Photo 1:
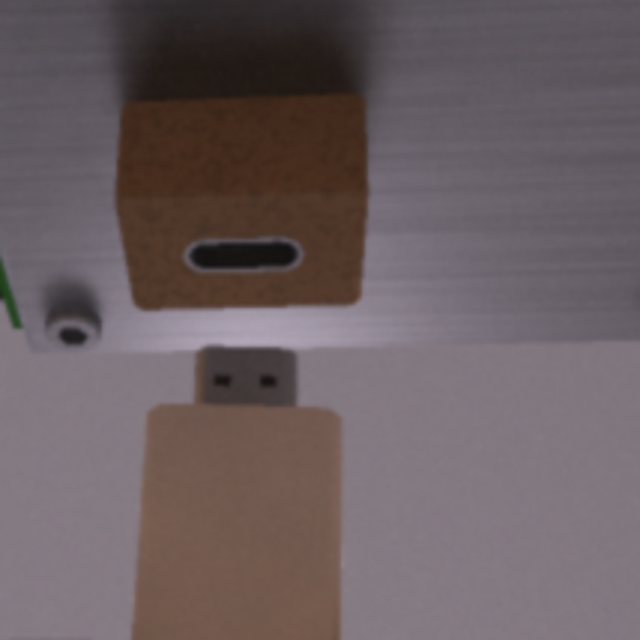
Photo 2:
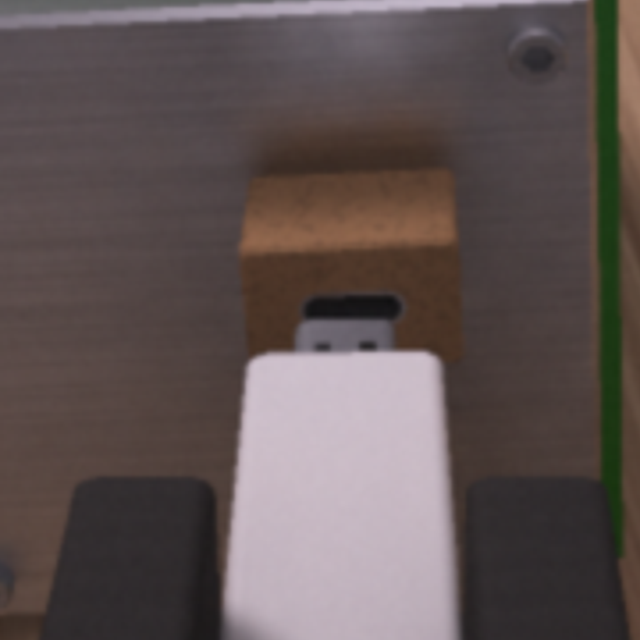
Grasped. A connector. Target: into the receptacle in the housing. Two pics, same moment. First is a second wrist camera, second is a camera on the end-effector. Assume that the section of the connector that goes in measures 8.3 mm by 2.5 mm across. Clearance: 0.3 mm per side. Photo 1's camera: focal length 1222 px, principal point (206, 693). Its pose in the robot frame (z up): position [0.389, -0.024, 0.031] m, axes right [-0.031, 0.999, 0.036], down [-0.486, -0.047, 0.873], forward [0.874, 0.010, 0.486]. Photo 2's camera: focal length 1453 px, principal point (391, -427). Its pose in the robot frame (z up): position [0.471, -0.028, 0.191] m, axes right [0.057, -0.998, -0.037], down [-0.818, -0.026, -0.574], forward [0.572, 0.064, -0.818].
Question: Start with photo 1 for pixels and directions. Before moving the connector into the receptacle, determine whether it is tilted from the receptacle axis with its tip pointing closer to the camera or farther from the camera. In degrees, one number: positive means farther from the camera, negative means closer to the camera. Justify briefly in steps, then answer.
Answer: Tip at (246, 353)
20 mm back along its center line: (238, 581)
If it were straight, that would be at (243, 572)
The difference has a component of 9.4 px farther from the camera
At about 6.12 px/mm, that's 9.4 / 6.12 = 1.5 mm
Its back end leans asin(1.5 / 20) = 4° that way, so its tip points closer to the camera
=> -4

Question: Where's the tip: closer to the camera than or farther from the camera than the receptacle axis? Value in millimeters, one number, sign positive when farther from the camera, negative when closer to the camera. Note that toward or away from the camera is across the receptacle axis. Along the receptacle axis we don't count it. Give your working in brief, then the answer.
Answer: Photo 1: tip at (246, 353), receptacle at (243, 255)
Photo 2: tip at (345, 331), receptacle at (352, 309)
Let g be the gap along the axis, d the offset away from photo 1's camera, and s the offset to the right in photo 1
s ≈ 0.4 mm
In photo 1 it looks 7.5 mm out along the axis: 0.75 g + 0.67 d = 7.5
In photo 2 it looks 1.6 mm out along the axis: 0.68 g - 0.73 d + 0.02 s = 1.6
Solving: g = 6.5 mm, d = 3.9 mm
=> 3.9
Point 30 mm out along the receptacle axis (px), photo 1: (237, 589)
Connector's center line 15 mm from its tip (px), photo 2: (344, 476)
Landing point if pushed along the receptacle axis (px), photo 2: (347, 272)
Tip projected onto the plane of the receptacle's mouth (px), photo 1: (247, 288)

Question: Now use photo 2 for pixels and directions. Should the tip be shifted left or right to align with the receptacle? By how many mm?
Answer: 0.5 mm right

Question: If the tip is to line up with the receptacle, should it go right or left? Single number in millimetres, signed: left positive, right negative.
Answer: -0.5
